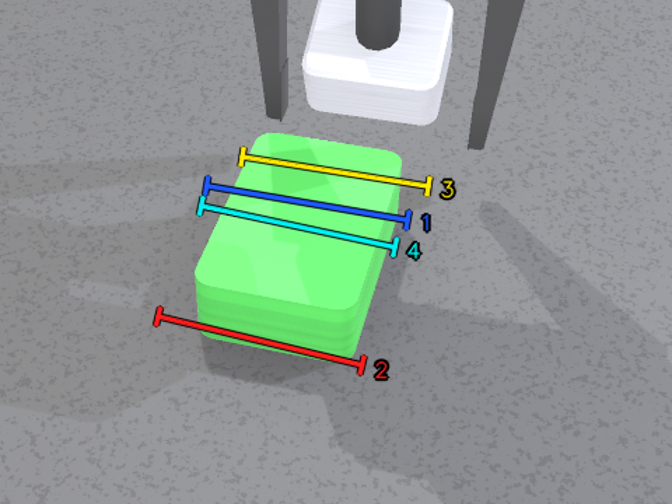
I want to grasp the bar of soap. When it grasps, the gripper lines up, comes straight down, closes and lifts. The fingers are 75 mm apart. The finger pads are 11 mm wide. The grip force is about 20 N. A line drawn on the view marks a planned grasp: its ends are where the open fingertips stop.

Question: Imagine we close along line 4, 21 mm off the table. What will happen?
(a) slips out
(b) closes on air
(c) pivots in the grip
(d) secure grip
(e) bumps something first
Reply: d
